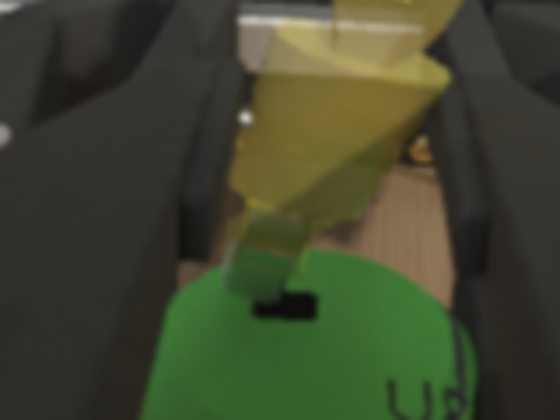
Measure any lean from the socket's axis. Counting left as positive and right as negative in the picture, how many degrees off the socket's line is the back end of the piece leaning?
-15°

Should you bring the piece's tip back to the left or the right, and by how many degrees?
The right, 15°

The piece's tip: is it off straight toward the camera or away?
Away, by 24°.

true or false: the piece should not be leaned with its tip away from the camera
true

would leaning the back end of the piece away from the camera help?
yes

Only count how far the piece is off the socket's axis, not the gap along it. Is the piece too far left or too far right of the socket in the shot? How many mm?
Left, 3.6 mm

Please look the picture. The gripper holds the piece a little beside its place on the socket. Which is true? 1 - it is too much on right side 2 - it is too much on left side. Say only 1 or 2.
2

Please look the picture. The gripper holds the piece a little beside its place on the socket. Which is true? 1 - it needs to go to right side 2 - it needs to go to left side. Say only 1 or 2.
1
